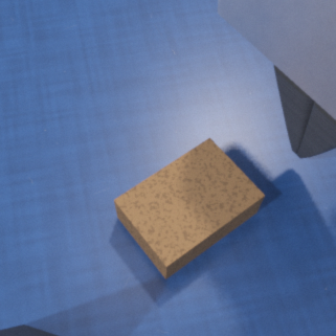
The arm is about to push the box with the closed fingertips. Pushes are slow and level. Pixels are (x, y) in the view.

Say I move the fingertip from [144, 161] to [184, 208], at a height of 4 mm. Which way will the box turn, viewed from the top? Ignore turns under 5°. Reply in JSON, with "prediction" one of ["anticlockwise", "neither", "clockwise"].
{"prediction": "neither"}
